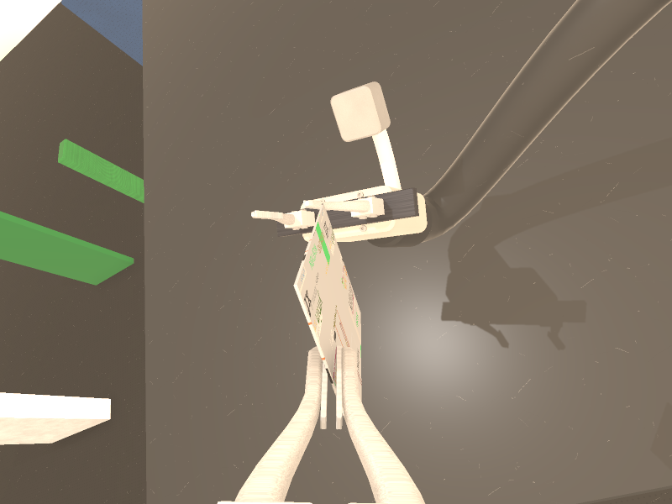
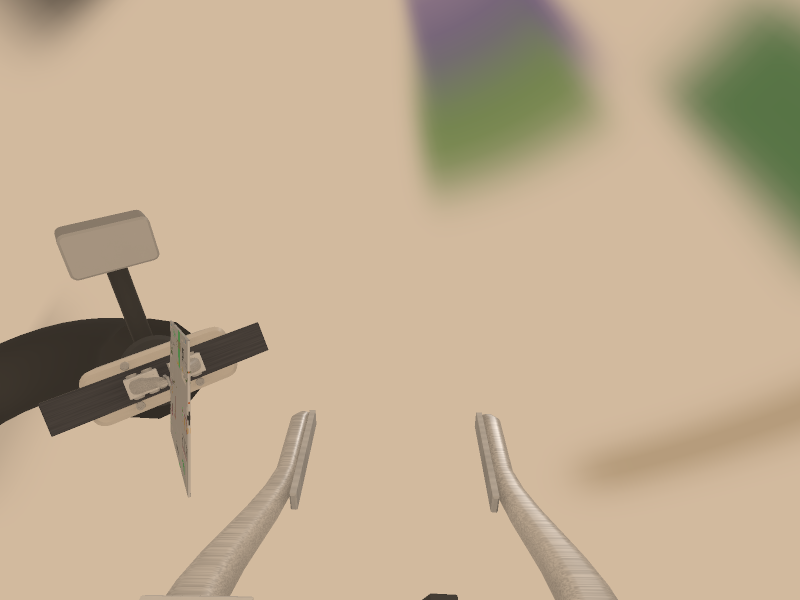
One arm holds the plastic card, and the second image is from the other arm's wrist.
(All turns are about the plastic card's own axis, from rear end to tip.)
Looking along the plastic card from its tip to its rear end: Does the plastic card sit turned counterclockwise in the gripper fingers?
no

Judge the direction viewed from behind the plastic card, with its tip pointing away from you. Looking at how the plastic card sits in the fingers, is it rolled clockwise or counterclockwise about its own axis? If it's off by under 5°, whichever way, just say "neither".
counterclockwise

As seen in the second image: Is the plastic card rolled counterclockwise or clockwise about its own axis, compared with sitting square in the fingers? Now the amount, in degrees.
clockwise, 19°

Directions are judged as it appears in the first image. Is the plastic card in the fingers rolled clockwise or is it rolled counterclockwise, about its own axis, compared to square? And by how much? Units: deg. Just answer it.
counterclockwise, 19°
